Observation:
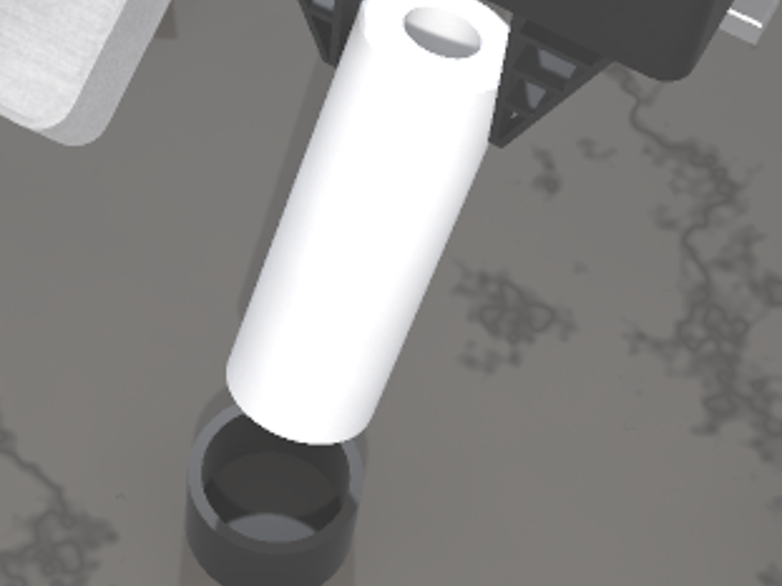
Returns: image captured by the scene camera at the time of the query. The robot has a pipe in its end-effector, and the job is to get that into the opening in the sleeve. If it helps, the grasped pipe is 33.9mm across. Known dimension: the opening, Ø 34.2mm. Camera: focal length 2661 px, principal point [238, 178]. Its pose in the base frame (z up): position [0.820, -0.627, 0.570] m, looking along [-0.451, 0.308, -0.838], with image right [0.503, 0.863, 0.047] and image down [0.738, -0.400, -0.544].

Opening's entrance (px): [275, 474]
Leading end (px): [300, 387]
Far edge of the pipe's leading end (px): [302, 335]
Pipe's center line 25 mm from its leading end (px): [332, 306]
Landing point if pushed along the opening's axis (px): [291, 450]
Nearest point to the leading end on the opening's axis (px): [283, 411]
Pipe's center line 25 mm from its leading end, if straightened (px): [308, 331]

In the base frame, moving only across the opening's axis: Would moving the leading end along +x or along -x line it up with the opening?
+x

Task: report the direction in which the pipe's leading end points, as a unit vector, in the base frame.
[0.14, -0.34, -0.93]

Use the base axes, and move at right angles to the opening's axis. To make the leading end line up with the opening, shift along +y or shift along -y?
-y

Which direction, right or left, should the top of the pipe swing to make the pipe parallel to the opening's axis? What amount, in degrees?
10° left

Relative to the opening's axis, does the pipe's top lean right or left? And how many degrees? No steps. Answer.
10° right

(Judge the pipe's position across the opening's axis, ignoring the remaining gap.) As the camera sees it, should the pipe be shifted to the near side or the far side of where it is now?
the near side

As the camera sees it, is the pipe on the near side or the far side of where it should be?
the far side

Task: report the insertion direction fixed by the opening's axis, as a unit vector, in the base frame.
[0.00, 0.00, -1.00]

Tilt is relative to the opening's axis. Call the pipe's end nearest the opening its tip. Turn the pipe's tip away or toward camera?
away
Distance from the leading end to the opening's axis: 7.2 mm
